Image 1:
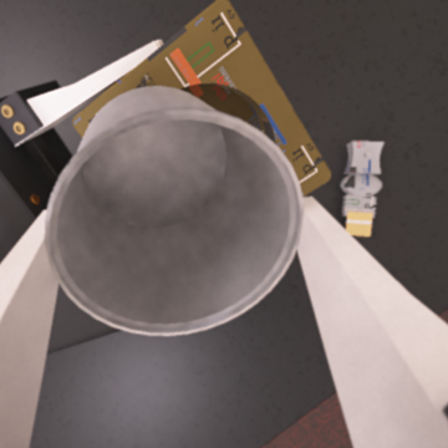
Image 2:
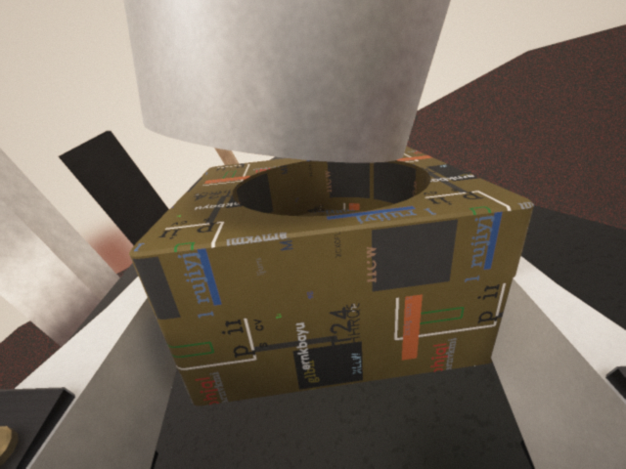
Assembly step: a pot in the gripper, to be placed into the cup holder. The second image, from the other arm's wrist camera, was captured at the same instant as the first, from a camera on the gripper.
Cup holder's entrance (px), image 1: (205, 158)
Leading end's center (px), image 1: (155, 164)
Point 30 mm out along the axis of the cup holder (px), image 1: (213, 174)
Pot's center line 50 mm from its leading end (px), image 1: (176, 235)
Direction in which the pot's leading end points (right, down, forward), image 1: [-0.12, -0.50, 0.86]
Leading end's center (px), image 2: (281, 134)
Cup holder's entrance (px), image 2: (328, 178)
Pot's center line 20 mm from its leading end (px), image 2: (290, 27)
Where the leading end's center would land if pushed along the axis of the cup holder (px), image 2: (290, 200)
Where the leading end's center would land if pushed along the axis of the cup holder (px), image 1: (157, 157)
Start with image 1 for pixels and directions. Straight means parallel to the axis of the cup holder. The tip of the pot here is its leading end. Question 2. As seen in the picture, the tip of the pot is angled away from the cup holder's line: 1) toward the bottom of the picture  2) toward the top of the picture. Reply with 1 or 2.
2
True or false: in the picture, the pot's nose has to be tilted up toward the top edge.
False
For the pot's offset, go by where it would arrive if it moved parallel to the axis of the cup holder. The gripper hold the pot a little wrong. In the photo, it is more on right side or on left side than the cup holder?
Left side
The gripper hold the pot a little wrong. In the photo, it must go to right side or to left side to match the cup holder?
Right side
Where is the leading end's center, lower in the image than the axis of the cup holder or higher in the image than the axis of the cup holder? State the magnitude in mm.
Higher, 0.4 mm
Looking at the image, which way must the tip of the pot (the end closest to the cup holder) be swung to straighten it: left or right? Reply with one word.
right
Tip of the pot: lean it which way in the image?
Right
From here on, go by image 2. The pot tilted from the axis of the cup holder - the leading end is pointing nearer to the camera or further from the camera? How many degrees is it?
Nearer, 1°
